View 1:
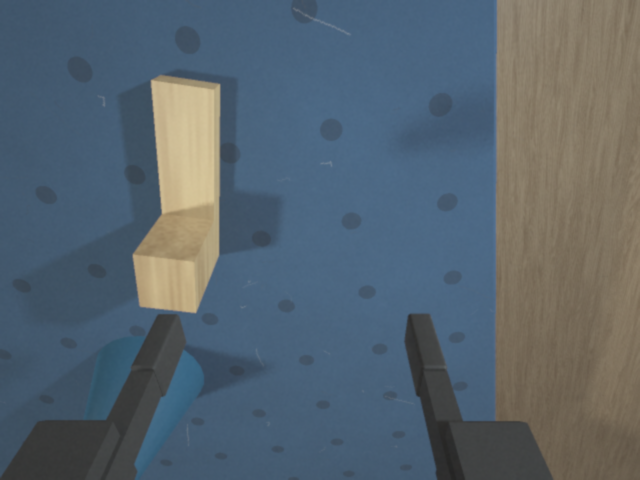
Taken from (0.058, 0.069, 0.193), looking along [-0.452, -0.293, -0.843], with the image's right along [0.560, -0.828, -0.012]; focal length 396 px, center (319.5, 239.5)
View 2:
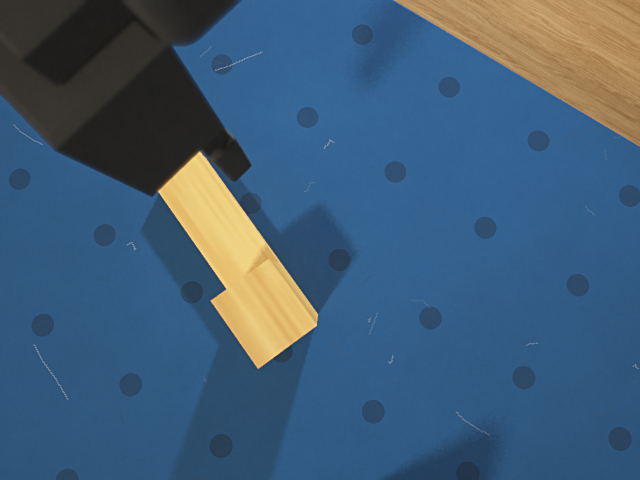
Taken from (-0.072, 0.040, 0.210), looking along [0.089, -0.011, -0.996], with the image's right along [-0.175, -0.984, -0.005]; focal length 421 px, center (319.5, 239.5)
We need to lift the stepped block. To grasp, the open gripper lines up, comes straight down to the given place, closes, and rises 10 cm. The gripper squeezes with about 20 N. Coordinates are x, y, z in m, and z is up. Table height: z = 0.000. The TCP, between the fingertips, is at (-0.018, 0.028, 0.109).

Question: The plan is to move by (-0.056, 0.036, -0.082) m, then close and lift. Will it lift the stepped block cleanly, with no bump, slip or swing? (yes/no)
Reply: yes

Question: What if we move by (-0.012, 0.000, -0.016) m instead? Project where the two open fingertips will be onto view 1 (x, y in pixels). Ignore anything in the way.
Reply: (184, 313) and (375, 313)
